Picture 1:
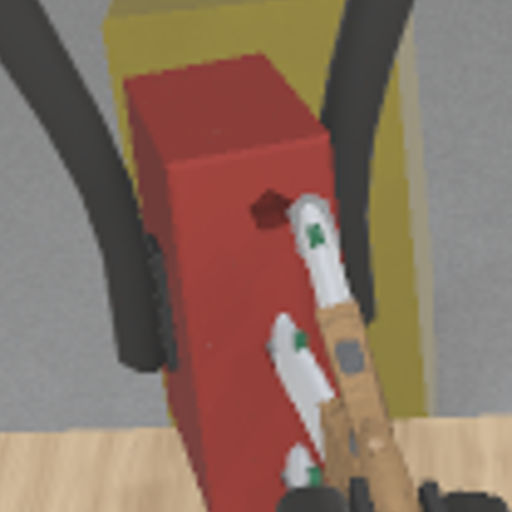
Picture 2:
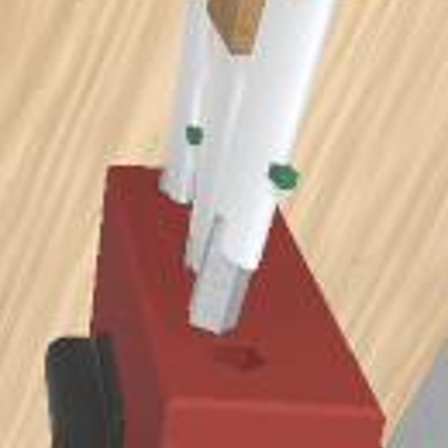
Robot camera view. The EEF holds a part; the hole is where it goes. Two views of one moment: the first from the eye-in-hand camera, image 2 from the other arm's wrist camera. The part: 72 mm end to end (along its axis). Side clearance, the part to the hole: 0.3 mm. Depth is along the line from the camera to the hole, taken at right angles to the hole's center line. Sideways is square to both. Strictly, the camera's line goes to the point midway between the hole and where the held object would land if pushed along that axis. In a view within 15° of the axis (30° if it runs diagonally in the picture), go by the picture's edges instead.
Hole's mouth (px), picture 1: (271, 211)
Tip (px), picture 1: (308, 209)
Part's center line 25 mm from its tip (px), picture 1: (335, 304)
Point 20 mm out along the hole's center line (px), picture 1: (308, 270)
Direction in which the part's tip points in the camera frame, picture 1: [0.05, -0.46, 0.88]
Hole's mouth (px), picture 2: (237, 354)
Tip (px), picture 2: (209, 321)
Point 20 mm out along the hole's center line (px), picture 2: (266, 186)
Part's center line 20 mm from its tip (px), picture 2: (259, 142)
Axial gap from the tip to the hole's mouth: 4.9 mm
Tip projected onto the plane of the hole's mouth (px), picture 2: (203, 360)
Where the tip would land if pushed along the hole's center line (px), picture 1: (299, 196)

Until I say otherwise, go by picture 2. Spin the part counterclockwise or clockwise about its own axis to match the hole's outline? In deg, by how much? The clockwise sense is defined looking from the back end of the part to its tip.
Can't tell exactly from this view: somewhere between 17 degrees clockwise and 15 degrees counterclockwise. A closer look or another angle would help.

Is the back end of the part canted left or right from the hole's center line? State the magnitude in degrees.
Right, 6 degrees

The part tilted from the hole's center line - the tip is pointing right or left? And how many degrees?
Left, 6 degrees

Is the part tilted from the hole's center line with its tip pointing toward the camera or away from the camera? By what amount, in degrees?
Toward, 6 degrees

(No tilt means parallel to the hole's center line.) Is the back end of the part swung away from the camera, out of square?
Yes

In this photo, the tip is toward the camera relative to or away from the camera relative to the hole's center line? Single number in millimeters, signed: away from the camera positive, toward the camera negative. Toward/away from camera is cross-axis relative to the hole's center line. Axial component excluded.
-2.3

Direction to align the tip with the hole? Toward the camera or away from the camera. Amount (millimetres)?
Away, 2.3 mm
